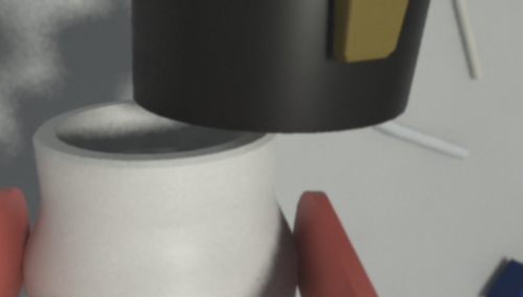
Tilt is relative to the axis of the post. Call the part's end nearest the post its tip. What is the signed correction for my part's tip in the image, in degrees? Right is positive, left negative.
2.4°
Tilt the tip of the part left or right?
Right
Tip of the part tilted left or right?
Left
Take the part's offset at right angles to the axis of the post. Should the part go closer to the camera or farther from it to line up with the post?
Closer
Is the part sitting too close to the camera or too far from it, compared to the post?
Too far
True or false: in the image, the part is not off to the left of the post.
True
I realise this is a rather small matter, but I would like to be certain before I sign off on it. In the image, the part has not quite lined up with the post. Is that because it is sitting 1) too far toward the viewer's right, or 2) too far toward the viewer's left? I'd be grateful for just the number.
1
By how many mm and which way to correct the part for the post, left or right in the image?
22.2 mm left
